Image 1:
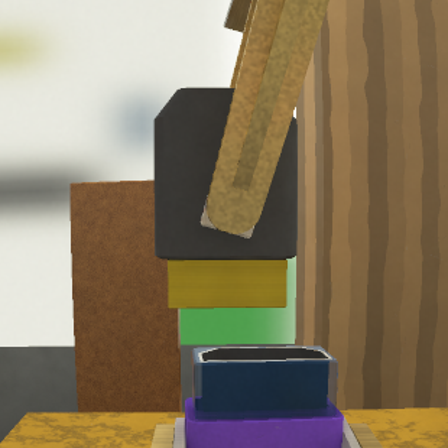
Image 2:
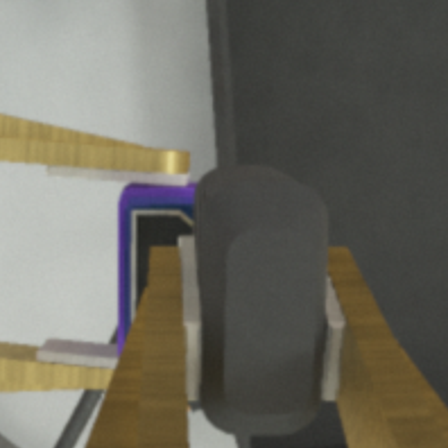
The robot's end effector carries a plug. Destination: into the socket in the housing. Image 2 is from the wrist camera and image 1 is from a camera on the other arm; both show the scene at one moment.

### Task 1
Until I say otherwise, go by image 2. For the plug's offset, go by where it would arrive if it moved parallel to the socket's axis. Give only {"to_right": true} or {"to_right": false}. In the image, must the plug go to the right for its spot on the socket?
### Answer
{"to_right": false}
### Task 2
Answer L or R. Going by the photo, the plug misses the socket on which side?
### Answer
R
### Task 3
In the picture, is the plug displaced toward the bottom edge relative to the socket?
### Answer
No
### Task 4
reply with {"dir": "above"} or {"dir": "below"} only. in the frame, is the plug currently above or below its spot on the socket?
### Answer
{"dir": "above"}
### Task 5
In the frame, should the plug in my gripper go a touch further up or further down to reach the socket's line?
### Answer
down
